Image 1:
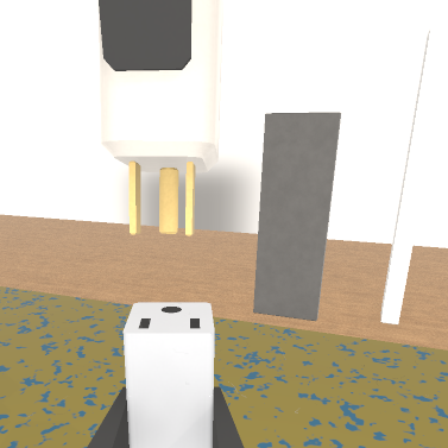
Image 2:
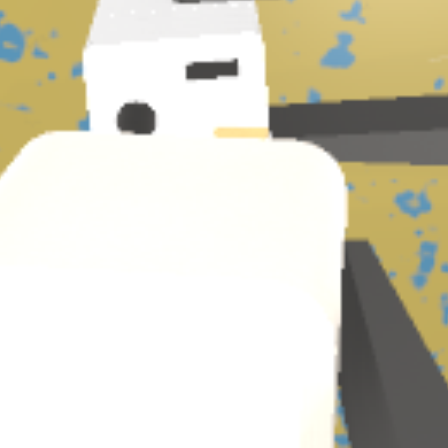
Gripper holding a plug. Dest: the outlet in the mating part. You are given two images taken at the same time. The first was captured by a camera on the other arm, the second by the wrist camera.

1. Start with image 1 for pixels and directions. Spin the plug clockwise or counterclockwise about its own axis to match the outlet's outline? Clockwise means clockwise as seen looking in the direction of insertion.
Counterclockwise
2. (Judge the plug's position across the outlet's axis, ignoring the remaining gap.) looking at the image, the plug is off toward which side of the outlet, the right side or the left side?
the left side
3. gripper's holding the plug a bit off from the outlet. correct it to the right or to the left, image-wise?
to the right
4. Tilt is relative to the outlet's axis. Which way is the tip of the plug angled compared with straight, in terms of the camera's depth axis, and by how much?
Toward the camera, 8°
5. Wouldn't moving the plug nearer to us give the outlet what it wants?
No
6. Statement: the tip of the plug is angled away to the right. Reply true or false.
false
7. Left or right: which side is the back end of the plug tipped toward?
Right
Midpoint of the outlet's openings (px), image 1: (170, 316)
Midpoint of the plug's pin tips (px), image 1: (165, 234)
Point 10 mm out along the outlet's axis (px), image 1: (170, 279)
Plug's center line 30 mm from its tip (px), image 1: (166, 101)
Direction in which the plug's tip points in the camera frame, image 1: [-0.02, 0.98, 0.21]
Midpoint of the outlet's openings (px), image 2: (179, 117)
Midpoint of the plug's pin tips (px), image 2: (200, 179)
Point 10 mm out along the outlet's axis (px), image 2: (178, 141)
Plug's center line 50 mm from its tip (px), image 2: (124, 382)
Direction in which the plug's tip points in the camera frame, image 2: [0.13, -0.27, 0.95]
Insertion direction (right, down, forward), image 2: [-0.01, -0.28, 0.96]
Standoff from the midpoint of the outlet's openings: 22 mm
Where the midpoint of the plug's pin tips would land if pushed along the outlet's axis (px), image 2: (199, 121)
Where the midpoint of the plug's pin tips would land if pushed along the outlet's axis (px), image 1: (167, 320)
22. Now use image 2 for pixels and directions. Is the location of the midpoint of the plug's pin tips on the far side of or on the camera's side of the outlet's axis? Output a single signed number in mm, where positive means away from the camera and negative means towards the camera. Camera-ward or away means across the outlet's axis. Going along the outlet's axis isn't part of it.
1
